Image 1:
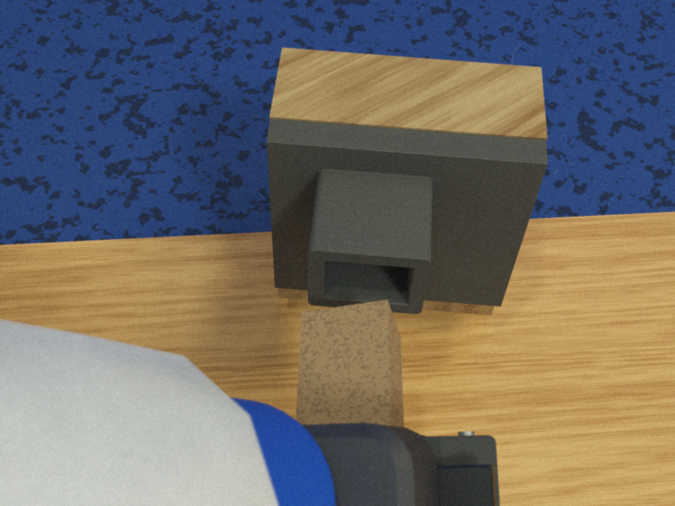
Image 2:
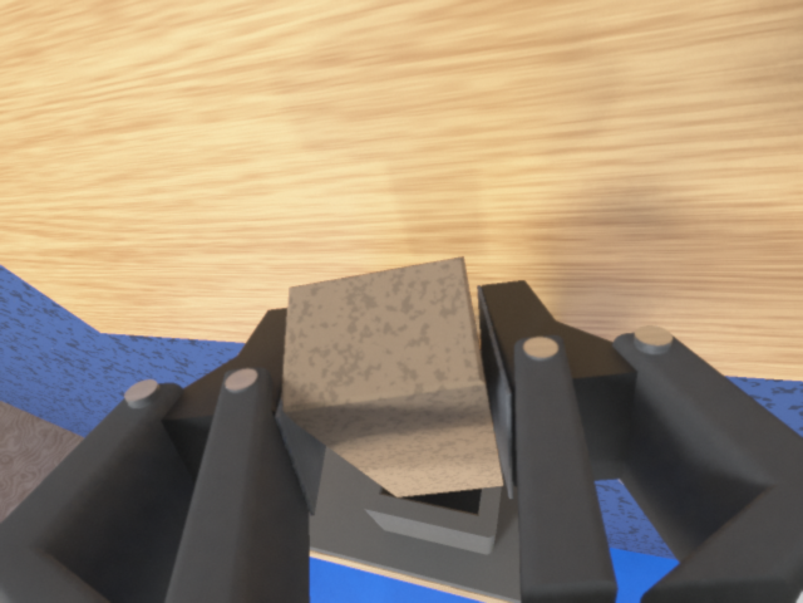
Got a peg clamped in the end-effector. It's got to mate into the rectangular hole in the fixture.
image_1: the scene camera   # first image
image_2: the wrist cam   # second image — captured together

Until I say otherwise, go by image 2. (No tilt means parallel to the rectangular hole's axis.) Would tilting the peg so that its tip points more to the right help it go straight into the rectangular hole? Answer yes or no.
no
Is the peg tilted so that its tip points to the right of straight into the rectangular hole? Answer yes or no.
yes
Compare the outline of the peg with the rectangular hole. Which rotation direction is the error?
Counterclockwise
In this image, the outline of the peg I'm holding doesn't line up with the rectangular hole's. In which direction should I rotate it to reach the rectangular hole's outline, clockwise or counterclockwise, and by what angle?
Clockwise, 16°.
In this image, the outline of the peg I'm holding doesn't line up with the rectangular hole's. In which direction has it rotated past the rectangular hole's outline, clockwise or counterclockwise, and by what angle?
Counterclockwise, 16°.
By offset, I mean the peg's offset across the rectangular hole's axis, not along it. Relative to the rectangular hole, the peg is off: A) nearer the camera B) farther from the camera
A
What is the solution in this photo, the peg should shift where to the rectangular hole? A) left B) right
A
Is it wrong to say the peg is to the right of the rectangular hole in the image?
No
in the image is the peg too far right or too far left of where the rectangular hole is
too far right
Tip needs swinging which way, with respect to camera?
Toward the camera.
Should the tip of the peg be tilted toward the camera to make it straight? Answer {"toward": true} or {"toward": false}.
{"toward": true}
